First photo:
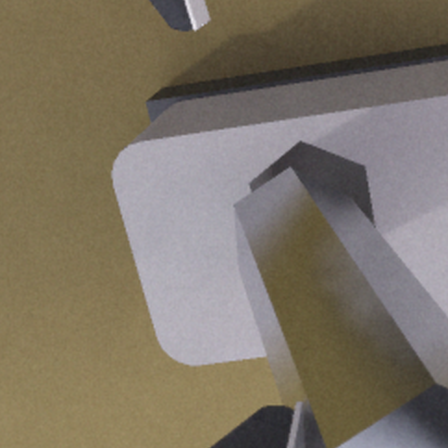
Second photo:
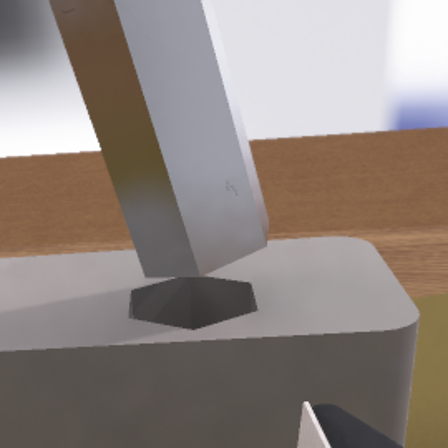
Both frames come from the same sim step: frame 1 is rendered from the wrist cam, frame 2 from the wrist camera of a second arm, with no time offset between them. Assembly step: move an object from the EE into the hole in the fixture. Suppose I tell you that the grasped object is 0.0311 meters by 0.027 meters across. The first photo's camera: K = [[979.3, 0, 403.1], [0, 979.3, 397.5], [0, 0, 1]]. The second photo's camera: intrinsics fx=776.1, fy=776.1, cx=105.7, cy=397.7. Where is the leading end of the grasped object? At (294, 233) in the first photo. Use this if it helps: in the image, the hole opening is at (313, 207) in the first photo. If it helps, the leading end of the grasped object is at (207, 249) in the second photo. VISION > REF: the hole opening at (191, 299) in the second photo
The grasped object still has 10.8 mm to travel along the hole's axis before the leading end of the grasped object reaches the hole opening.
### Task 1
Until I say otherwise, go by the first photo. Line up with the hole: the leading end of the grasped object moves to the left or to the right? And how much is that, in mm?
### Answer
Right, 2.5 mm

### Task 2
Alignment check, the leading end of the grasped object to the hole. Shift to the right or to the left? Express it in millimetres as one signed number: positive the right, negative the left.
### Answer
+2.5

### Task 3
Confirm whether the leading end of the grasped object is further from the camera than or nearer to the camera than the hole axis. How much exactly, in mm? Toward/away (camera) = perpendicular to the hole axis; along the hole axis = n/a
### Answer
Further, 4.0 mm

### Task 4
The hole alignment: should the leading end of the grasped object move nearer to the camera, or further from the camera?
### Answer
Nearer

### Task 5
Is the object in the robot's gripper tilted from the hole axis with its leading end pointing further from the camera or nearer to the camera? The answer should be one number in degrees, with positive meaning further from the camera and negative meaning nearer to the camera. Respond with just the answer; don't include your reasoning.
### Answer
+6

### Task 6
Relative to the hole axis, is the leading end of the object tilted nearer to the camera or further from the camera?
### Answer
Further

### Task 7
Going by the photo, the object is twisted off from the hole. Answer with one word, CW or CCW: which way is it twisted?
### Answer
CW

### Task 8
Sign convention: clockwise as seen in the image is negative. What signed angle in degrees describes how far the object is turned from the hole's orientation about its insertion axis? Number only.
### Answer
-8

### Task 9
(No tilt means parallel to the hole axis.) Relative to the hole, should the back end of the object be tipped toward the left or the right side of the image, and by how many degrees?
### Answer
Toward the left side, 13 degrees

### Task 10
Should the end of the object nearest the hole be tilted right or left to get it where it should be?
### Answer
right
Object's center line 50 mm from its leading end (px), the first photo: (334, 307)
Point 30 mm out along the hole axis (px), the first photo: (301, 248)
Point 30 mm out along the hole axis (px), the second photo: (186, 165)
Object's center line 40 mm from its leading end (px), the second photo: (152, 65)
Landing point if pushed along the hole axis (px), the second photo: (209, 294)
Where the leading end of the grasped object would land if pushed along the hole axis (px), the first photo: (298, 219)

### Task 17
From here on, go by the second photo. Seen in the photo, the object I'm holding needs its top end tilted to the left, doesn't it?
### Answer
No
